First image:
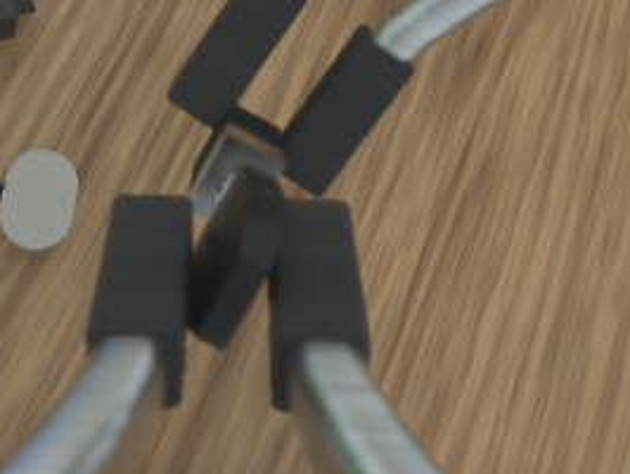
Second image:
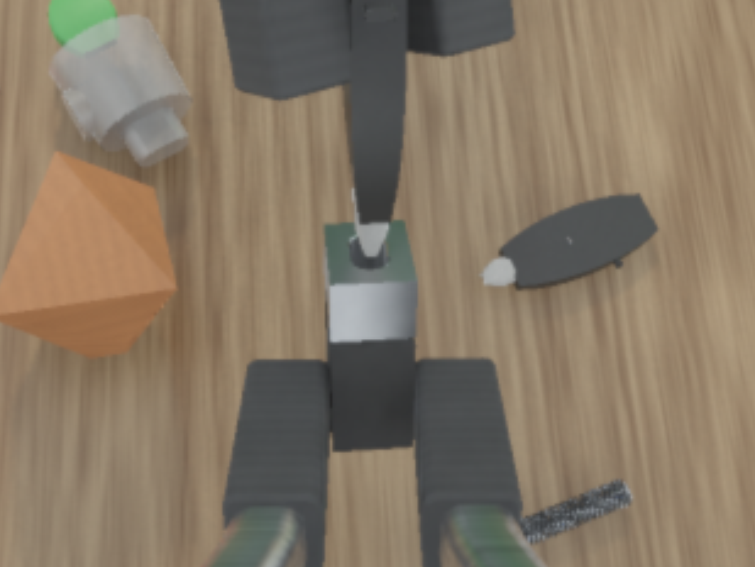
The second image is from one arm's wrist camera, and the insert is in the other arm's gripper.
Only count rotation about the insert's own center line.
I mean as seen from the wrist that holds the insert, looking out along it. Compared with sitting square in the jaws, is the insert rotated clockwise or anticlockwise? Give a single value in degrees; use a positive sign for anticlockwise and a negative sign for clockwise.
-27
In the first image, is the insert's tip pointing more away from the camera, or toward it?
Away
